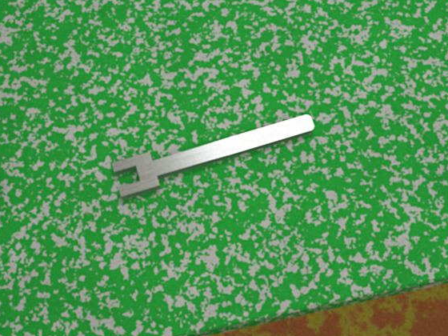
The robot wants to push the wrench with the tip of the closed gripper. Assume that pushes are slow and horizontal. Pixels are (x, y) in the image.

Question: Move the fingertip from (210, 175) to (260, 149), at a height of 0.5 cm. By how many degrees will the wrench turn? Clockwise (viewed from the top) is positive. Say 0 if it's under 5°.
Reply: 0
